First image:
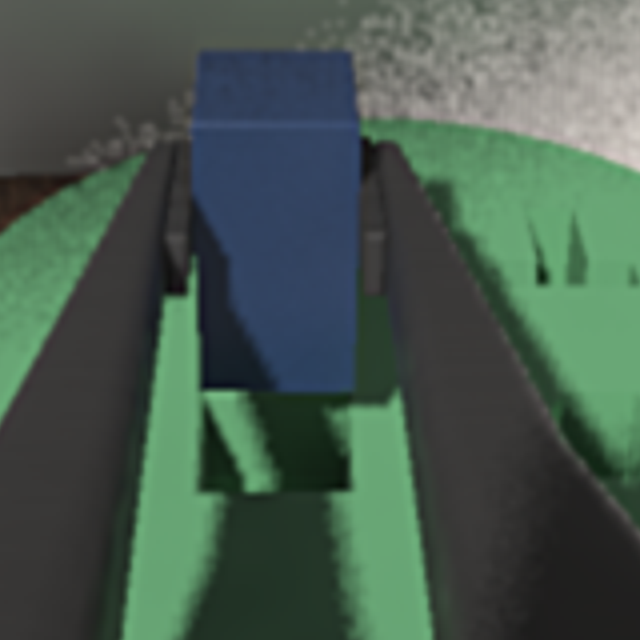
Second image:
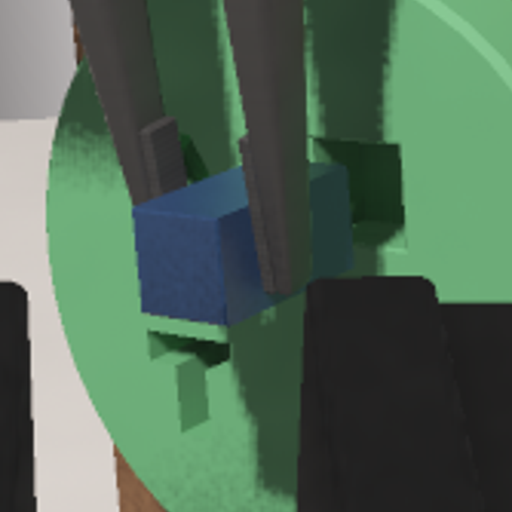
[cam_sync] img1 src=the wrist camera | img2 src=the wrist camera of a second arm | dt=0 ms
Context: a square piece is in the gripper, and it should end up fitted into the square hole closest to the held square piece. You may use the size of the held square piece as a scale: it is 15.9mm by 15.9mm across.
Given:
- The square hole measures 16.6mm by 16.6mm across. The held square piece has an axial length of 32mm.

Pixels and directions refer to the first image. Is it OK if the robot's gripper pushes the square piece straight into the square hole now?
Yes. It's lined up and straight, so push it straight in.
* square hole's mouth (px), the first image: (275, 437)
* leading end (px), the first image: (276, 347)
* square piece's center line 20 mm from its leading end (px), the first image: (275, 187)
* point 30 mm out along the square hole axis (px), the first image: (274, 208)
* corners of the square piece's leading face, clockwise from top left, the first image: (208, 307), (343, 306), (349, 391), (203, 392)
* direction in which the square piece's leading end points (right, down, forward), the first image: [-0.01, 0.88, 0.47]
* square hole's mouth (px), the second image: (357, 193)
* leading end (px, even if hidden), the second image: (309, 211)
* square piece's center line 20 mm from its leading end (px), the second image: (228, 245)
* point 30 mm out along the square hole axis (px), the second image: (240, 242)
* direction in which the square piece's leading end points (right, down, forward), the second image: [0.63, -0.22, 0.74]
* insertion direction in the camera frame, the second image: [0.63, -0.21, 0.75]
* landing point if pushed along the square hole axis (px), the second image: (356, 191)
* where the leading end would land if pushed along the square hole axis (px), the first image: (276, 439)
